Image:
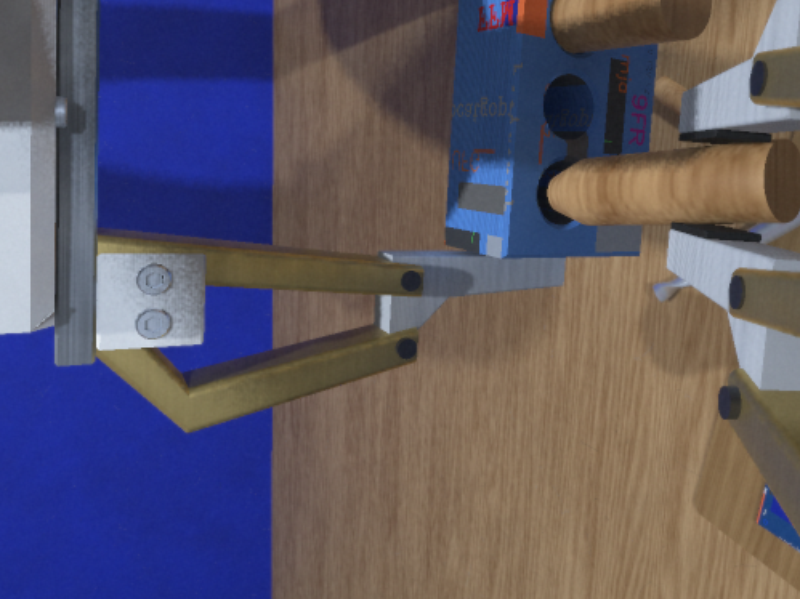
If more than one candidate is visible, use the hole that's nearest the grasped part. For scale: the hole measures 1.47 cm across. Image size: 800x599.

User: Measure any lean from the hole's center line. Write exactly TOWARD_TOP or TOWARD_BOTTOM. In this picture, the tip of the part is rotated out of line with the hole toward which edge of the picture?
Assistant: TOWARD_BOTTOM
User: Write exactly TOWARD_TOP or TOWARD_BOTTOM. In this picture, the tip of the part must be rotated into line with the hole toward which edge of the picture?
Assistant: TOWARD_TOP
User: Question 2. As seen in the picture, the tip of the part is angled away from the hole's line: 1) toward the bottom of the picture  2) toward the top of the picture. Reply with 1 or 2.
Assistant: 1
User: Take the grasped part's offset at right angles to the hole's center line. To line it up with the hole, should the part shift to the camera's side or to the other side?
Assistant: the other side
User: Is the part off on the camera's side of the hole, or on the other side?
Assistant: the camera's side
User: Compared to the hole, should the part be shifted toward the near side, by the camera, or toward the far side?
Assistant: Toward the far side, 3.1 mm.
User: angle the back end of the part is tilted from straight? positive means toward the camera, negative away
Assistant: -5°
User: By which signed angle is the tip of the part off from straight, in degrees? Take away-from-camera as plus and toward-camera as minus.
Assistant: -5°
